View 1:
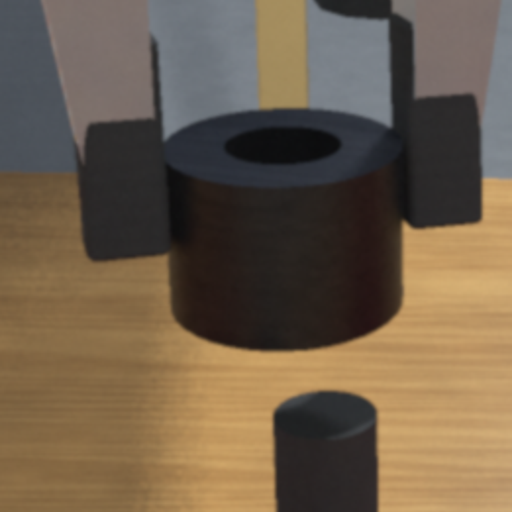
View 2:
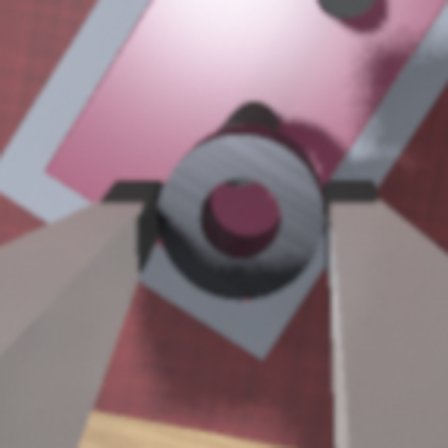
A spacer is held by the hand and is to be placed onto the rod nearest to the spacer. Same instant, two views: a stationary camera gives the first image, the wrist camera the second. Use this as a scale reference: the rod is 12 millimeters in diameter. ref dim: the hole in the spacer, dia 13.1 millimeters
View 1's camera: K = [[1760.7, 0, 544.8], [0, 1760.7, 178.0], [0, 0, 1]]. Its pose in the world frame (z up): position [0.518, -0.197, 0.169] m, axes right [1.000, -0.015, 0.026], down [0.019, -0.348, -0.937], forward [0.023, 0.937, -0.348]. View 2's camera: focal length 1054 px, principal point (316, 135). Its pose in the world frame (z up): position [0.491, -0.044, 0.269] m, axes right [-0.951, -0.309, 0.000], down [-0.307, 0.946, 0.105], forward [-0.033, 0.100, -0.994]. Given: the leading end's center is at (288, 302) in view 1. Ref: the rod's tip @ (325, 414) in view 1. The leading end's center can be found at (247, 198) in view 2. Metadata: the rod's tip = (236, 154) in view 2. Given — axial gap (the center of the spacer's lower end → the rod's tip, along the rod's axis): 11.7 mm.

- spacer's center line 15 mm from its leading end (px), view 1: (284, 180)
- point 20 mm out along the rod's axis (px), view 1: (322, 254)
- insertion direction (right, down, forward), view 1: [-0.03, 0.94, 0.35]
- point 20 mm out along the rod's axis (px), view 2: (228, 169)
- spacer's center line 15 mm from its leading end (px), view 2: (242, 213)
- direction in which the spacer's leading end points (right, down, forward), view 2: [0.00, -0.10, 0.99]
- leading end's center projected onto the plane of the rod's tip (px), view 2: (251, 188)
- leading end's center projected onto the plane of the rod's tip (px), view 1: (290, 392)
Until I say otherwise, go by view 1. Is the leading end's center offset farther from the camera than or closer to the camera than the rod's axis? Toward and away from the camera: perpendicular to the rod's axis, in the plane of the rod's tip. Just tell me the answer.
farther
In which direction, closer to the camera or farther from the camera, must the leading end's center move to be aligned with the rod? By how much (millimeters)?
closer, 5.7 mm
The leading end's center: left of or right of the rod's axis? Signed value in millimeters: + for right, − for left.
-4.0
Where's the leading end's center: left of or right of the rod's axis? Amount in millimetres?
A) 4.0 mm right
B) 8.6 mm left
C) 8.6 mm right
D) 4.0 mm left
D
